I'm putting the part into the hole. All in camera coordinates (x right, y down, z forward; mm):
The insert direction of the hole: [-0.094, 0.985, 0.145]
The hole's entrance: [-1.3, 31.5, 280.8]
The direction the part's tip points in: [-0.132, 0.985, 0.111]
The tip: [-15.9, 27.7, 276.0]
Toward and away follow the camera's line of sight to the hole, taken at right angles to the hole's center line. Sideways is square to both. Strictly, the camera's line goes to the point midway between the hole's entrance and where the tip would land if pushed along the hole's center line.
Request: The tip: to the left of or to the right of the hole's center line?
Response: left
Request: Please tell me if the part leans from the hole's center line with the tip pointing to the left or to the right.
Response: left
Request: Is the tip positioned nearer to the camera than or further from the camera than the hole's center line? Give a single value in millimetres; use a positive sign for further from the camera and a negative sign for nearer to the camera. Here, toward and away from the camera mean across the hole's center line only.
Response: -4.0
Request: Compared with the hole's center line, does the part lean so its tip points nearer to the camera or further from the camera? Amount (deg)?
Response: nearer, 1.9°
